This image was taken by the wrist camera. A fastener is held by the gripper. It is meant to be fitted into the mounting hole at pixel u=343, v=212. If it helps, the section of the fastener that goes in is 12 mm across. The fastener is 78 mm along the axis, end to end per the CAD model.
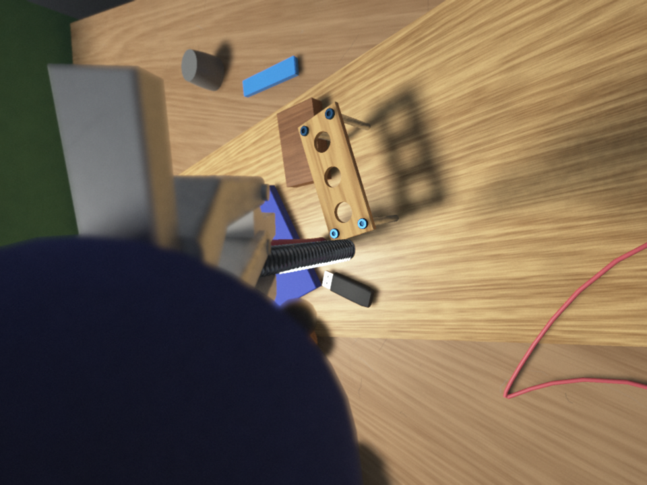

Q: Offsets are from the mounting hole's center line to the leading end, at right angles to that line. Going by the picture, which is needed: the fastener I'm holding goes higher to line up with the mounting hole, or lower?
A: higher
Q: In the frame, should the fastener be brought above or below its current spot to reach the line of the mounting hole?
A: Above
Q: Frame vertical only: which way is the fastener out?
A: Toward the bottom
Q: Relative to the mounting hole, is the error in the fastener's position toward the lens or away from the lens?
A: Toward the lens
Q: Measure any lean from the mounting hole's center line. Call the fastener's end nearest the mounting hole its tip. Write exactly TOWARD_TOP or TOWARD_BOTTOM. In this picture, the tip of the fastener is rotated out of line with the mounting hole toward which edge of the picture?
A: TOWARD_BOTTOM
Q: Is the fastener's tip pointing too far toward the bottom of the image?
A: Yes
